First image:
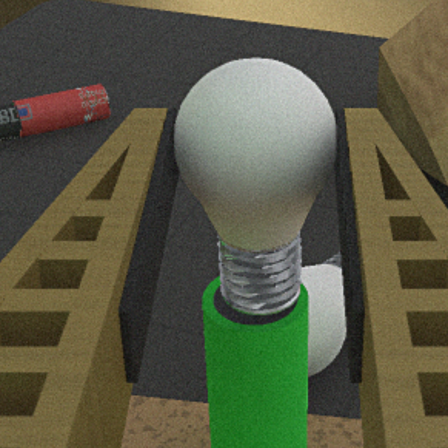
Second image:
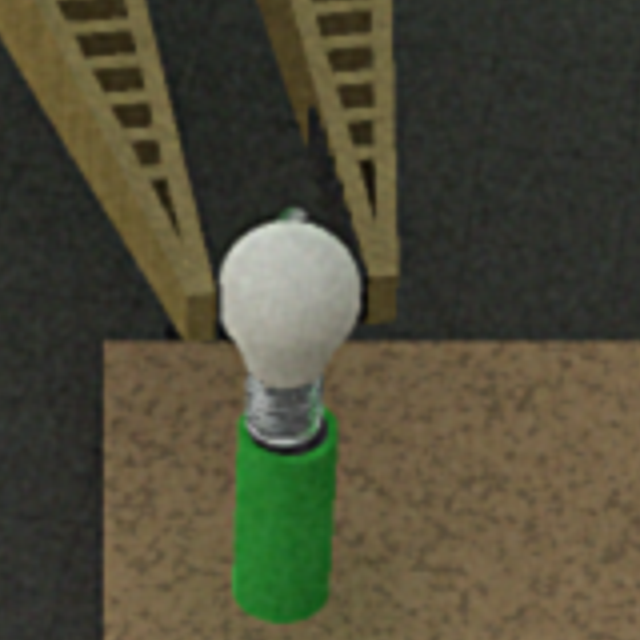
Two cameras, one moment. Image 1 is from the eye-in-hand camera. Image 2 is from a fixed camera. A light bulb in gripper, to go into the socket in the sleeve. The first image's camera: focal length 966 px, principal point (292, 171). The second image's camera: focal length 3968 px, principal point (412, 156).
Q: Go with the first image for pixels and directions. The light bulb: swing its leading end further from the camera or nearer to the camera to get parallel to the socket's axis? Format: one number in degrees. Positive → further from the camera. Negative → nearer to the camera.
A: -2
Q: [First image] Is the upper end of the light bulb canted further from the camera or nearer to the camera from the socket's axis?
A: nearer
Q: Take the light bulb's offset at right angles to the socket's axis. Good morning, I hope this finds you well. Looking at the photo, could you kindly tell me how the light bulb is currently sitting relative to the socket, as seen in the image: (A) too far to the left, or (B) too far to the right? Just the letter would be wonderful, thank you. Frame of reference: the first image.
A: B
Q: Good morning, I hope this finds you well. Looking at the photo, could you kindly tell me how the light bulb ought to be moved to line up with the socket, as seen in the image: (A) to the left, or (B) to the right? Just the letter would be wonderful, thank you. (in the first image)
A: A
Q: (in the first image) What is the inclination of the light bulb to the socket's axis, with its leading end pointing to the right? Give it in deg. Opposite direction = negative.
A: 1
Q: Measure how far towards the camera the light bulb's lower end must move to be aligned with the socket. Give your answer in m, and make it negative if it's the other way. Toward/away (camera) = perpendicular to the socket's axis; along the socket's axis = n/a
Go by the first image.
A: -0.0001
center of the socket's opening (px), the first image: (255, 298)
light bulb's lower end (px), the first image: (261, 290)
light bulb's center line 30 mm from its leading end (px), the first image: (254, 110)
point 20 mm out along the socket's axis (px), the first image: (252, 181)
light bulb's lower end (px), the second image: (283, 422)
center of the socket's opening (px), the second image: (288, 428)
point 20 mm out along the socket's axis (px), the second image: (292, 331)
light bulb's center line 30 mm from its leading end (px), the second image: (290, 270)
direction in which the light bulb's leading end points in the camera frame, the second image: [-0.06, 0.80, 0.59]
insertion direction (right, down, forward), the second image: [-0.05, 0.78, 0.62]
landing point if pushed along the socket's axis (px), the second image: (282, 429)
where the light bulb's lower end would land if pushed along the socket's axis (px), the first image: (261, 298)
